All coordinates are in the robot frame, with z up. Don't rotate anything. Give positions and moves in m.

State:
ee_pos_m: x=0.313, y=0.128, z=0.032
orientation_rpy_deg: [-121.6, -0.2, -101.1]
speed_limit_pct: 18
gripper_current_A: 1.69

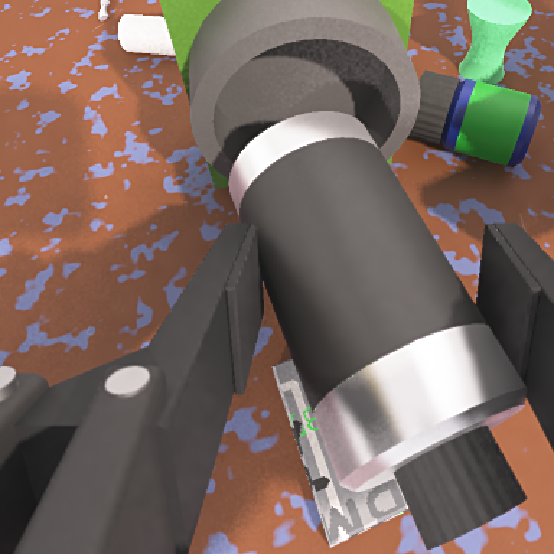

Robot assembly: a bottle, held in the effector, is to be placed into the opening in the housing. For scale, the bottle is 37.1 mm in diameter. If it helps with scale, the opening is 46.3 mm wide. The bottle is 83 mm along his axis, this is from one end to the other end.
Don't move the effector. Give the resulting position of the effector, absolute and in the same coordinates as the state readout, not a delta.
x=0.313, y=0.128, z=0.032
